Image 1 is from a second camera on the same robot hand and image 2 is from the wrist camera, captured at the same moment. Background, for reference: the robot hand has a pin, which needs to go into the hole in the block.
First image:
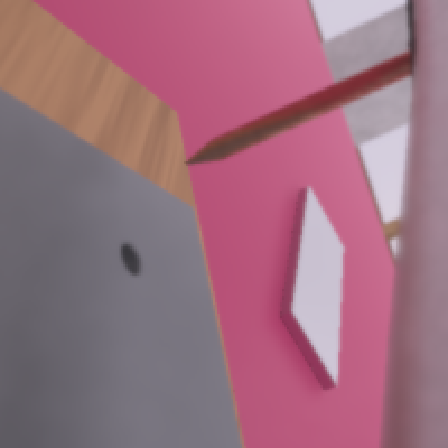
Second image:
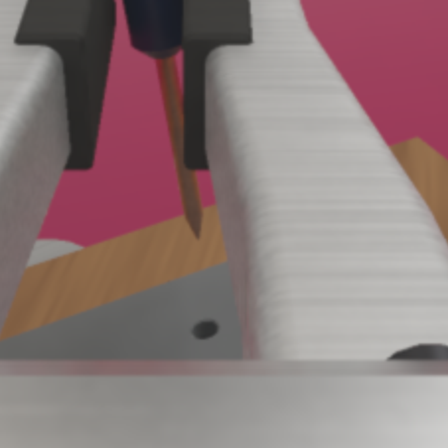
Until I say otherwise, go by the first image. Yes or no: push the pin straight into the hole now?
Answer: No. Shift the pin 7.2 mm down in the image and 8.3 mm towards the camera. Then push it straight in.
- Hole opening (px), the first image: [131, 259]
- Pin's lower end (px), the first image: [186, 163]
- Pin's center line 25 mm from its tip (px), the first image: [383, 75]
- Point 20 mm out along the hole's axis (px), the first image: [298, 185]
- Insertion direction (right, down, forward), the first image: [-0.90, 0.41, 0.15]
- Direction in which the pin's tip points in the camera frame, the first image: [-0.90, 0.41, 0.15]
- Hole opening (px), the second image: [204, 328]
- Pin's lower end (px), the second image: [198, 239]
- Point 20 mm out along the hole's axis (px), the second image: [179, 200]
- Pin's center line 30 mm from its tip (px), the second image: [162, 45]
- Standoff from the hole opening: 6.6 mm
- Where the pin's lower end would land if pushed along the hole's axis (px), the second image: [205, 277]
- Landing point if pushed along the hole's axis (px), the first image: [136, 185]
